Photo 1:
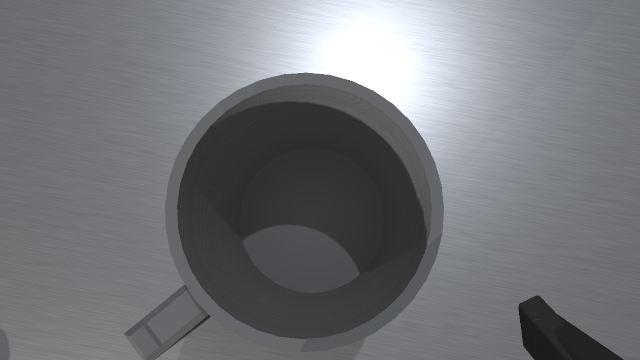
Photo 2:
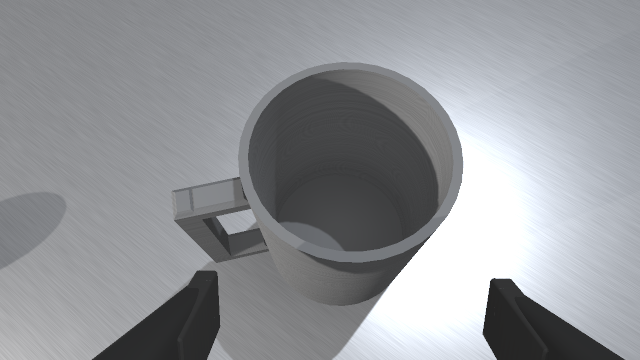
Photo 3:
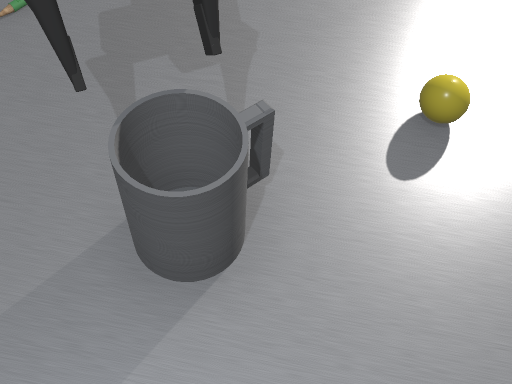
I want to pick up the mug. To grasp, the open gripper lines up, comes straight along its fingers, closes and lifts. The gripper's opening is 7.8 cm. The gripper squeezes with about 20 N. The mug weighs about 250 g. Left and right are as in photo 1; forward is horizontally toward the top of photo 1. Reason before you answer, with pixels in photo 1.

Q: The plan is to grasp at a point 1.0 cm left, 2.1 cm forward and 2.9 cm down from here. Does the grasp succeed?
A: Open fingertips: [236, 345] and [450, 245]
Their height above the table: 7.9 cm
Way in: clear.
The fingers overlap it by 2.4 cm from their tips.
They meet a corner or a slope.
That's too steep for friction to hold.
Answer: No.
